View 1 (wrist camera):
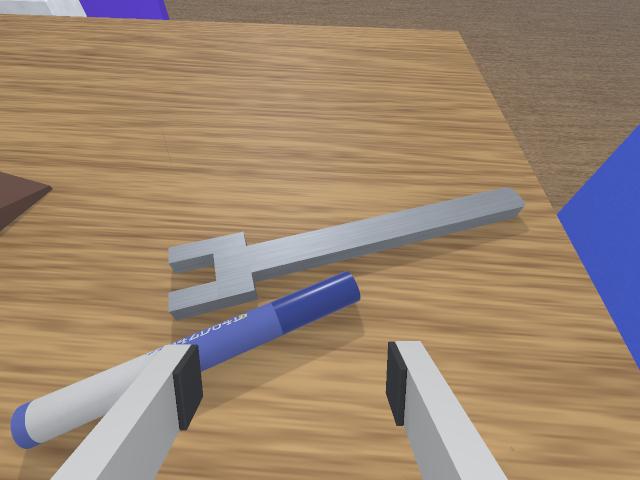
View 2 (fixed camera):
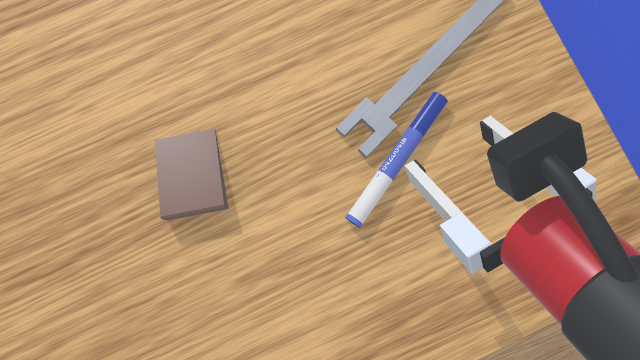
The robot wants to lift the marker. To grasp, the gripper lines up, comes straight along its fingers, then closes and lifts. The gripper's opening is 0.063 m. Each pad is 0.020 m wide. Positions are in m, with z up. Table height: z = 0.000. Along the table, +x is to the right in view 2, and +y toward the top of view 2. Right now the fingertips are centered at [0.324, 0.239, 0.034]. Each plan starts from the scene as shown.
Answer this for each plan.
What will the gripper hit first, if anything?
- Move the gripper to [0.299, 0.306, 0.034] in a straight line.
Nothing
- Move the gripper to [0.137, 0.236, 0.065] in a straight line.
Nothing
